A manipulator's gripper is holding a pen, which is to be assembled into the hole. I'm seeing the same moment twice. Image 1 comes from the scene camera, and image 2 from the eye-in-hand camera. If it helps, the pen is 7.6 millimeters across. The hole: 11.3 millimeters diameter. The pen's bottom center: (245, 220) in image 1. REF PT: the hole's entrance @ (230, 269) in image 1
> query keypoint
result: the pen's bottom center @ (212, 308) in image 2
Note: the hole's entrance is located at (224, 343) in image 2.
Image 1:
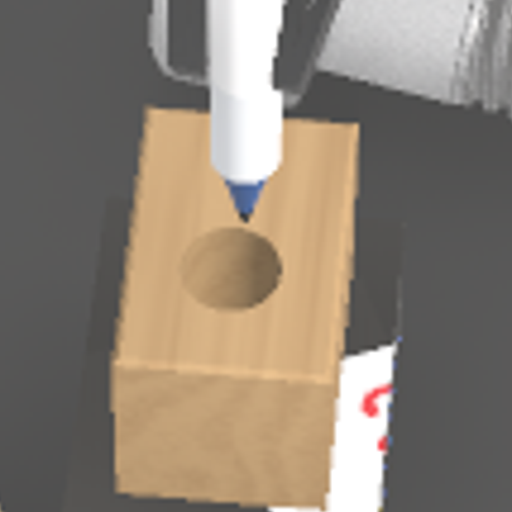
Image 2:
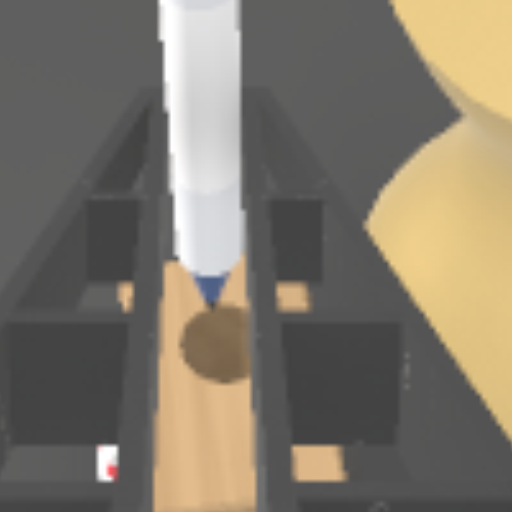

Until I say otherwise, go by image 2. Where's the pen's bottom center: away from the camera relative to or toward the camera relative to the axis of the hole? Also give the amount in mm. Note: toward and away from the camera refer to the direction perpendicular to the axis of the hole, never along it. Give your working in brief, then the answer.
Image 2: bottom at (212, 308), hole at (224, 343)
Image 1: bottom at (245, 220), hole at (230, 269)
Let g be the gap along the axis, d the offset away from image 2's camera, and s the offset to the right in image 2
s ≈ -1.4 mm
In image 2 it looks 4.2 mm out along the axis: 0.51 g + 0.86 d + 0.01 s = 4.2
In image 1 it looks 5.4 mm out along the axis: 0.55 g - 0.82 d + 0.16 s = 5.4
Solving: g = 9.3 mm, d = -0.6 mm
Answer: 0.6 mm toward

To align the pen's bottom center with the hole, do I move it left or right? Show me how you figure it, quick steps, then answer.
Bottom at (212, 308), hole at (224, 343)
Gap along the axis ≈ 9.3 mm
Pushed straight in, it lands at (213, 348)
Its miss has a component of 11.3 px left
Scale that way ≈ 7.95 px/mm
Offset = 11.3 / 7.95 = 1.4 mm
Answer: Right

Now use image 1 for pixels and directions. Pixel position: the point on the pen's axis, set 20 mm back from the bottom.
(245, 115)

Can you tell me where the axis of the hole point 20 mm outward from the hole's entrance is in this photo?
(231, 168)

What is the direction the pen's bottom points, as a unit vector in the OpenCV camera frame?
[0.03, 0.57, 0.82]

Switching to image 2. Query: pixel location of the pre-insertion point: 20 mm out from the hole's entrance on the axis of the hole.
(221, 253)

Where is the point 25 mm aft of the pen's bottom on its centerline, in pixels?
(206, 185)

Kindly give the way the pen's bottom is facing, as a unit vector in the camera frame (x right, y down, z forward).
[0.03, 0.68, 0.73]

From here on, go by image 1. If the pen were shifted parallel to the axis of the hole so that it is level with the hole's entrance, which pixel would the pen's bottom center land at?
(244, 266)
